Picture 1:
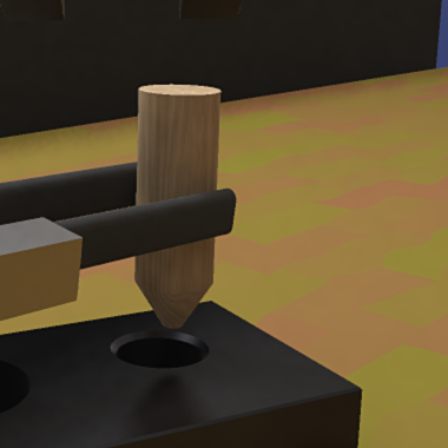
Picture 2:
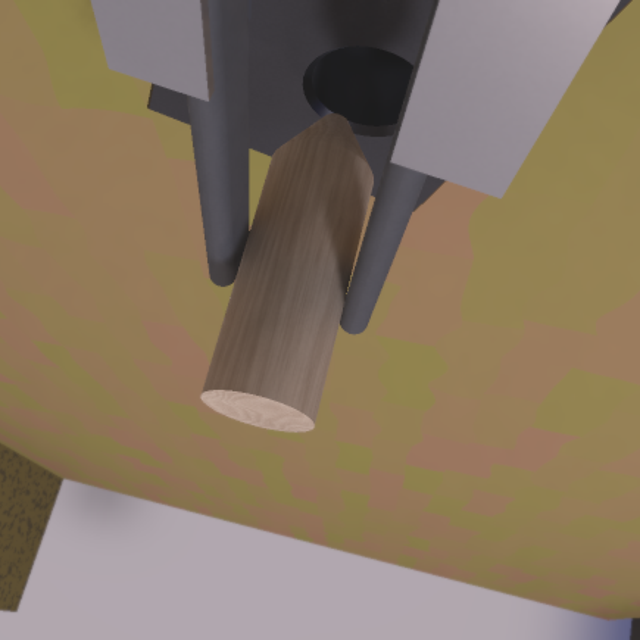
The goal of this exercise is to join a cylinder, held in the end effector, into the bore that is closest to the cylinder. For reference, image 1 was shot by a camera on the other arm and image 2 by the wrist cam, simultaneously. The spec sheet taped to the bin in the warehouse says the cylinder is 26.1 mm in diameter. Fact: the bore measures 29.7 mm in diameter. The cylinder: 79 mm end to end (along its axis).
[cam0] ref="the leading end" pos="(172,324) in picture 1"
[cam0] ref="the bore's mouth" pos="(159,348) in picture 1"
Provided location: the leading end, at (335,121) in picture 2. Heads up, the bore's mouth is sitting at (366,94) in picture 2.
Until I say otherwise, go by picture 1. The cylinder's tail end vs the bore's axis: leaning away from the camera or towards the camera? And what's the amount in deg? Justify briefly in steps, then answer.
Leading end at (172,324)
50 mm back along its center line: (177,178)
If it were straight, that would be at (177,178)
The difference has a component of 0.1 px away from the camera
At about 0.67 px/mm, that's 0.1 / 0.67 = 0.1 mm
Its tail end leans asin(0.1 / 50) = 0° that way
Answer: 0 degrees
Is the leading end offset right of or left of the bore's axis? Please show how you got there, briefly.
Leading end at (172,324), bore at (159,348)
Gap along the axis ≈ 10.1 mm
Pushed straight in, it lands at (171,353)
Its miss has a component of 11.8 px right
Scale that way ≈ 2.96 px/mm
Offset = 11.8 / 2.96 = 4.0 mm
Answer: Right
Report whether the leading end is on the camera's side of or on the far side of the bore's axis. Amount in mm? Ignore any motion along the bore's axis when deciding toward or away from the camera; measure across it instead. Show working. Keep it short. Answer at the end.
Picture 1: leading end at (172,324), bore at (159,348)
Picture 2: leading end at (335,121), bore at (366,94)
Let g be the gap along the axis, d the offset away from picture 1's camera, and s the offset to the right in picture 1
s ≈ 4.0 mm
In picture 1 it looks 7.9 mm out along the axis: 0.93 g + 0.38 d = 7.9
In picture 2 it looks -5.7 mm across the axis (right is positive): 0.73 d - 0.68 s = -5.7
Solving: g = 10.2 mm, d = -4.1 mm
Answer: Camera's side, 4.1 mm
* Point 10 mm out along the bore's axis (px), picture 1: (160,320)
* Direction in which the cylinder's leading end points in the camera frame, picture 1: [-0.03, 0.98, 0.20]
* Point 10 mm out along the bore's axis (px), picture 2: (357,126)
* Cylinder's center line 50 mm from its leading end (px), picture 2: (288,296)
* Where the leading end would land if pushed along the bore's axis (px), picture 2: (344,90)
